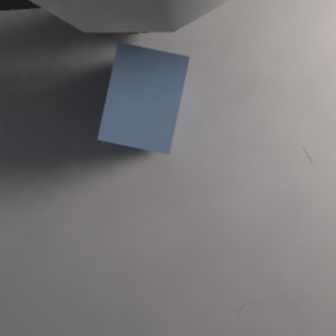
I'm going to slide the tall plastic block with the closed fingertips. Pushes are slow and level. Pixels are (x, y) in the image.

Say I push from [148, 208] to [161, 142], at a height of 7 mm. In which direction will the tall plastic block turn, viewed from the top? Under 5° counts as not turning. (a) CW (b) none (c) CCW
c
